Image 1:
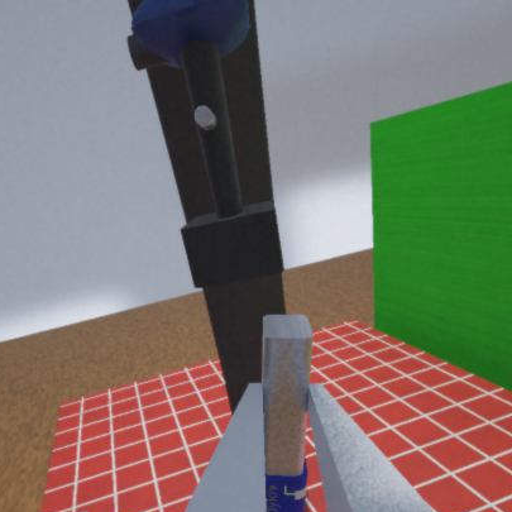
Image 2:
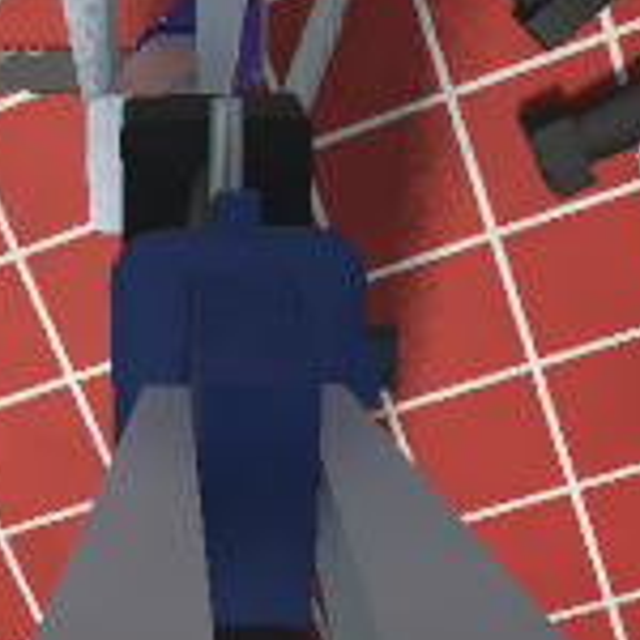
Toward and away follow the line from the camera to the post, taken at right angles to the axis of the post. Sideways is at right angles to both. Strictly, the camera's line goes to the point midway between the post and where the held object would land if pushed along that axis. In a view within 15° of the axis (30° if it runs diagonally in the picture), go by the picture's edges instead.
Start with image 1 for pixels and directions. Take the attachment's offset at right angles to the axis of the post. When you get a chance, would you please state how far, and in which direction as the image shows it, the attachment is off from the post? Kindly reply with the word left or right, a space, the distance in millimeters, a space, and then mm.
left 12.3 mm
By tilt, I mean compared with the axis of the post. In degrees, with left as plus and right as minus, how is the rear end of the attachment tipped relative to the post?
+10.3°
